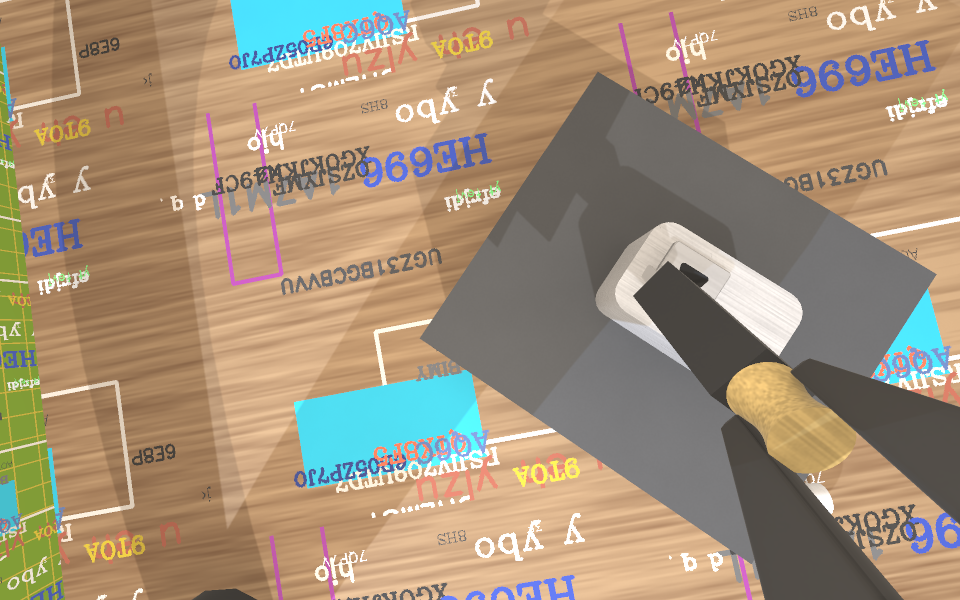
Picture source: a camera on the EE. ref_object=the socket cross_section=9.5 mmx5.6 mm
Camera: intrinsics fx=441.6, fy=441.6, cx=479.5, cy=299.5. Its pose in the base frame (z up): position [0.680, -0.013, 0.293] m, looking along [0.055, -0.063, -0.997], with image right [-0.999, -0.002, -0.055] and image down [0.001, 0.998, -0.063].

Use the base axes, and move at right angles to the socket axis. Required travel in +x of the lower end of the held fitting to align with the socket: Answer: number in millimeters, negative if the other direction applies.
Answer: -12.8

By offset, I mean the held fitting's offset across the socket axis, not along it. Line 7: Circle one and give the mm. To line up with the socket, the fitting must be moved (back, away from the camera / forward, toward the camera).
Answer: Back, away from the camera, 12.0 mm

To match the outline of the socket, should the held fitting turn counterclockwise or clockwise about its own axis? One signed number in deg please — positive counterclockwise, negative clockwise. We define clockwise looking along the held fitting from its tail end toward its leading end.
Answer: +4

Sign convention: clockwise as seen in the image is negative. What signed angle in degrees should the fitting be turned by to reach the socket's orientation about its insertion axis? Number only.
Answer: 4

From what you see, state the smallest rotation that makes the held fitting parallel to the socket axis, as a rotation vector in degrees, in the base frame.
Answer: [30, 4, 0]

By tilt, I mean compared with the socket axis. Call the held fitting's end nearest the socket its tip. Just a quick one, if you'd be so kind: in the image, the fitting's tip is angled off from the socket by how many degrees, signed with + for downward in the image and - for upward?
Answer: -30°

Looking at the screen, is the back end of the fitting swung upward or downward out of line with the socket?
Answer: downward

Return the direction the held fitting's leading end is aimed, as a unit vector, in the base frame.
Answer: [0.07, -0.49, -0.87]

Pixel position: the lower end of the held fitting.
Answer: [650, 274]

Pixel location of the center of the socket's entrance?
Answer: [691, 277]

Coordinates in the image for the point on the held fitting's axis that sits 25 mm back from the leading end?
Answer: [687, 312]

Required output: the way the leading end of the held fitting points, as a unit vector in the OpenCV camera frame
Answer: [-0.02, -0.44, 0.90]

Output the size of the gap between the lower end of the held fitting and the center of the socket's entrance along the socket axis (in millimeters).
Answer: 1.7

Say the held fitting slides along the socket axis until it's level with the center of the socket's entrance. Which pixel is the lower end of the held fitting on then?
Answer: [649, 275]

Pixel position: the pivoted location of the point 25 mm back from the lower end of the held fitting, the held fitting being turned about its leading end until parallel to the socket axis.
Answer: [684, 262]
